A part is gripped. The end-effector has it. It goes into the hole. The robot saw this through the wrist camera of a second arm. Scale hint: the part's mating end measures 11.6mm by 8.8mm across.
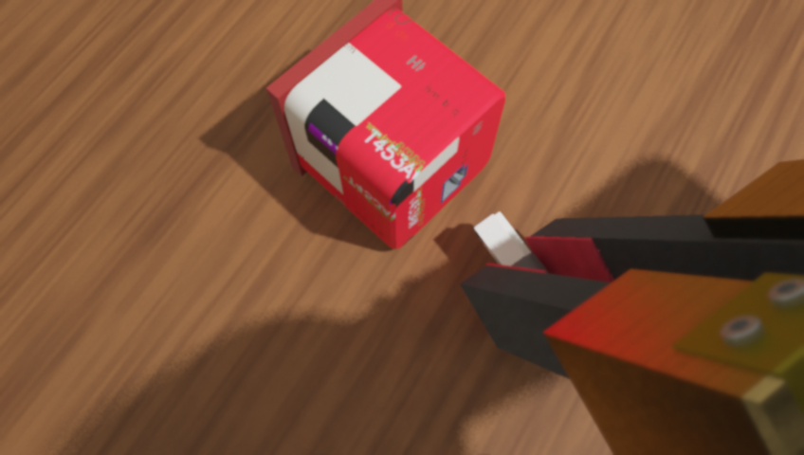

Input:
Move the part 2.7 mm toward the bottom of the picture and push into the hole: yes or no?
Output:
No. That move goes the wrong way. Swing the part's tail end 12° toward the top of the picture, pivoting on its tip. Roll it 15° clockwise, as seen from its tail end. Shift the part 2.7 mm toward the top of the picture. Then slide it straight in.
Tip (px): [484, 224]
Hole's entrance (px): [452, 184]
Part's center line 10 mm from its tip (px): [505, 251]
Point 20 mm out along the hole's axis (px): [503, 228]
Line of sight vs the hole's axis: 76°
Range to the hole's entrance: 19.8 cm
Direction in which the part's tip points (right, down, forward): [-0.57, -0.79, 0.24]
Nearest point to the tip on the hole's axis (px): [490, 216]
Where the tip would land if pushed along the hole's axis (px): [446, 191]
